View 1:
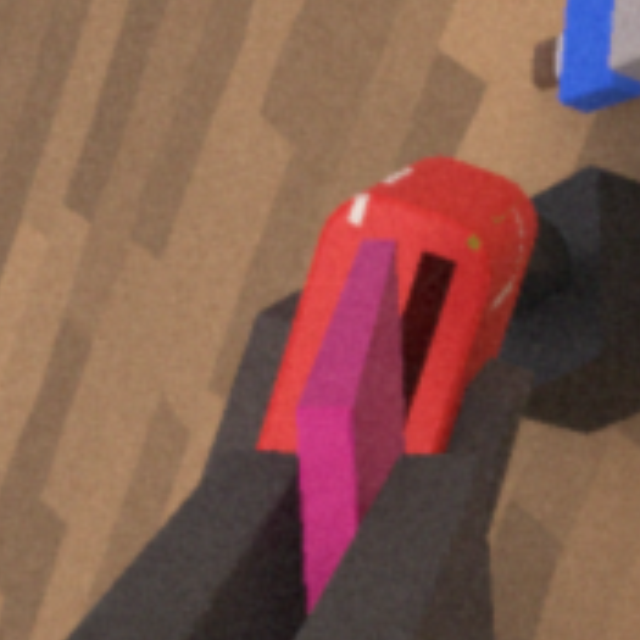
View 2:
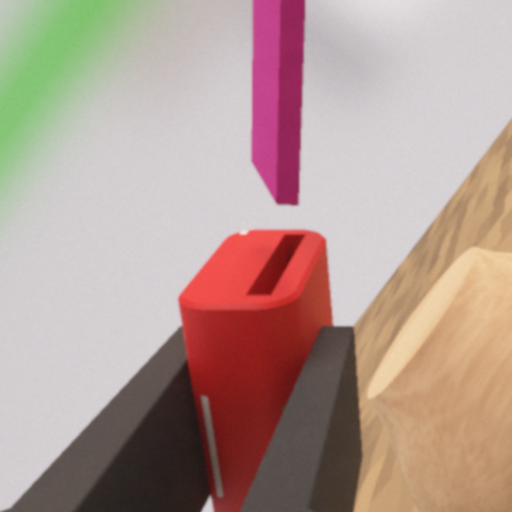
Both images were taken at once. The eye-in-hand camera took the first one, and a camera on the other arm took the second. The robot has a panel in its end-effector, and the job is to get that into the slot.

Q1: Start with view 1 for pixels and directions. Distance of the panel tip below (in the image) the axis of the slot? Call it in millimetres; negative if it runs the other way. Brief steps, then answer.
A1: Tip at [386, 388], slot at [397, 390]
Gap along the axis ≈ 11.1 mm
Pushed straight in, it lands at [404, 367]
Its miss has a component of 22.9 px up in the image
Scale that way ≈ 10.47 px/mm
Offset = 22.9 / 10.47 = 2.2 mm
Answer: -2.2
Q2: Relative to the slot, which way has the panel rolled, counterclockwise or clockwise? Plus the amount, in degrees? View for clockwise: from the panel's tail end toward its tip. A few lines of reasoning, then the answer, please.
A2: Across its tip, its midline runs from [369, 388] to [402, 388]
Matched to the slot, that would run from [370, 383] to [402, 393]
So it's rolled about 19° counterclockwise
Answer: Counterclockwise, 19°
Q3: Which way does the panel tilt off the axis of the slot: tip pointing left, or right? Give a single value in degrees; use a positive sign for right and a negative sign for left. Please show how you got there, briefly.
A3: Tip at [386, 388]
50 mm back along its center line: [363, 504]
If it were straight, that would be at [272, 512]
The difference has a component of 90.9 px right
At about 14.26 px/mm, that's 90.9 / 14.26 = 6.4 mm
Its tail end leans asin(6.4 / 50) = 7° that way, so its tip points left
Answer: -7
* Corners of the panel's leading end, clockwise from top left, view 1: [362, 239], [396, 239], [409, 531], [376, 532]
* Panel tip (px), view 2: [273, 182]
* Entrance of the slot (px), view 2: [278, 262]
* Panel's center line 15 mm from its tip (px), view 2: [275, 72]
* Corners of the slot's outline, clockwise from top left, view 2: [284, 234], [305, 234], [271, 295], [245, 295]
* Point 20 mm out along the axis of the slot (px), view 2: [262, 121]
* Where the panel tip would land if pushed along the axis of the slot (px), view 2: [281, 257]
